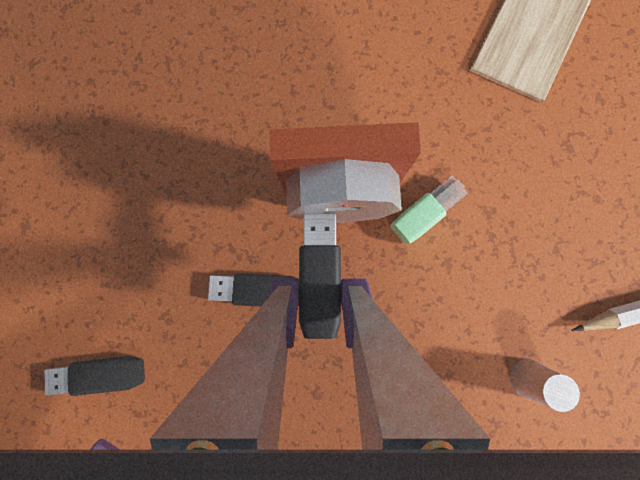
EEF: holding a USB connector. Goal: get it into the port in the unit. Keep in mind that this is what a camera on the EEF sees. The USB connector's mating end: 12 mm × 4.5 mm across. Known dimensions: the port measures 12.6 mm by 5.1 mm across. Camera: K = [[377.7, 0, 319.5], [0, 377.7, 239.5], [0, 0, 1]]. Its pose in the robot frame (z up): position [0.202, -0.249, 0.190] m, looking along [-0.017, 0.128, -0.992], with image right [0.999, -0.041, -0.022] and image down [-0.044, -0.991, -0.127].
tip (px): (320, 214)
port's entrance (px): (344, 208)
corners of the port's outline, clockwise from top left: (326, 208), (362, 206), (361, 209), (326, 211)
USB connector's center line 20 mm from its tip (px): (320, 267)
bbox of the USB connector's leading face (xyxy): [303, 213, 336, 216]
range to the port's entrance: 13.7 cm
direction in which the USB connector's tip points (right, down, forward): [0.00, -0.99, 0.13]
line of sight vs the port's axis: 78°
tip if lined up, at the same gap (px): (344, 209)
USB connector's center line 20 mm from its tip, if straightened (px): (322, 267)
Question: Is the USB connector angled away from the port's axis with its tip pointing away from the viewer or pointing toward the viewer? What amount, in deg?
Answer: 0°
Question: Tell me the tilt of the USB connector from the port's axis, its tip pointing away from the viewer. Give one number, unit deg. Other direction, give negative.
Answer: 0
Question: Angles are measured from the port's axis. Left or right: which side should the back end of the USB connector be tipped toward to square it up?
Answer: Right
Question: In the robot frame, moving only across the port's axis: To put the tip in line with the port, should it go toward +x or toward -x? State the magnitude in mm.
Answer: 8.9 mm +x
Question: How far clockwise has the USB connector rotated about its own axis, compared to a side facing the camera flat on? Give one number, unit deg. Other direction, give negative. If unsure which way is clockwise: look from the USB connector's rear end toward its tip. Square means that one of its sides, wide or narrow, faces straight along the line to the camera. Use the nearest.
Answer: 0
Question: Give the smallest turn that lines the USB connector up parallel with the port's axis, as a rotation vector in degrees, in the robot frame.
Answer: [0, 0, 2]
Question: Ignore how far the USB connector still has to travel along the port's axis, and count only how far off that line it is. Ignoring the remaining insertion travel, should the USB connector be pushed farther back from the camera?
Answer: No.
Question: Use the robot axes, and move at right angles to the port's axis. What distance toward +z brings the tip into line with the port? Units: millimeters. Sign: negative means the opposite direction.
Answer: +7.2
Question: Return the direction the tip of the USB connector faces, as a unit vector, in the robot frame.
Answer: [0.04, 1.00, 0.00]
